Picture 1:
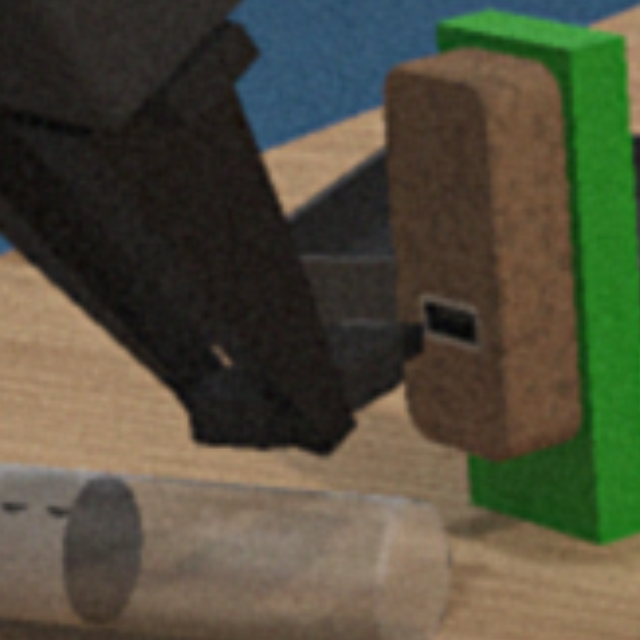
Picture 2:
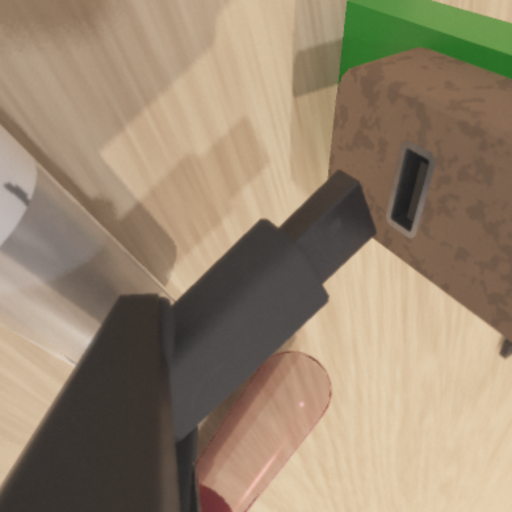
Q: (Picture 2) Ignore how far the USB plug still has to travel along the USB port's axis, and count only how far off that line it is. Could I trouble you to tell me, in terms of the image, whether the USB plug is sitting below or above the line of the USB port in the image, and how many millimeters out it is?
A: Above, 1.4 mm
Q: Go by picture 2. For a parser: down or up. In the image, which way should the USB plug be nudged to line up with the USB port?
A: down
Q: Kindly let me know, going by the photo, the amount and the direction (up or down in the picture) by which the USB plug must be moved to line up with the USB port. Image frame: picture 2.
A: Down, 1.4 mm
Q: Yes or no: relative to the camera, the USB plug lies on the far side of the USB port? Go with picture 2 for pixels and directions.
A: No
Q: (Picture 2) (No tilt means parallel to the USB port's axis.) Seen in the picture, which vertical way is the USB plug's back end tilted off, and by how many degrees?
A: Down, 22°
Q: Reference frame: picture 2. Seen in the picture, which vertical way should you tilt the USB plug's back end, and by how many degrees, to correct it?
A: Up, 22°
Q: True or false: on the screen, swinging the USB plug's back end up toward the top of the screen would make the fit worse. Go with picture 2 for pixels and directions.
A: False
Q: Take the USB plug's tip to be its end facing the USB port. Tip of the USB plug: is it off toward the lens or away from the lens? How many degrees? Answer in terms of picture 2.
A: Toward the lens, 17°
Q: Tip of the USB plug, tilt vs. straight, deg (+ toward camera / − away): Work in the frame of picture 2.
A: 17°
